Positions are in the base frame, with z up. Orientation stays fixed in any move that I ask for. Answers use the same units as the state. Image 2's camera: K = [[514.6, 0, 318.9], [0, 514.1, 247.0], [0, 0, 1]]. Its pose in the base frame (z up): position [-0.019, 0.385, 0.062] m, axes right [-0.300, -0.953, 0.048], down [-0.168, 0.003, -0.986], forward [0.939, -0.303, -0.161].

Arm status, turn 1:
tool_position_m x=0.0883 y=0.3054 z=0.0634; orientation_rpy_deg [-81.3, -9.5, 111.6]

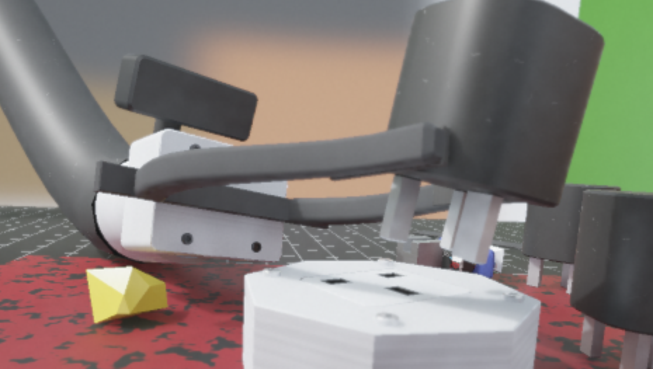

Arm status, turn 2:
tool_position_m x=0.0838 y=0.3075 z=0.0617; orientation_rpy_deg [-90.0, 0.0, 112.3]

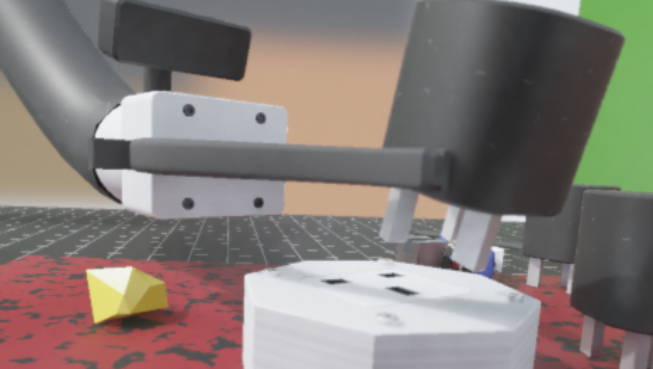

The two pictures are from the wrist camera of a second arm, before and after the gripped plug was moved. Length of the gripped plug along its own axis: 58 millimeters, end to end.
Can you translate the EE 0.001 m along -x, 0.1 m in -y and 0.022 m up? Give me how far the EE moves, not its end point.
x=-0.0010 y=-0.1000 z=0.0220

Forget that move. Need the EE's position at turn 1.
x=0.0883 y=0.3054 z=0.0634
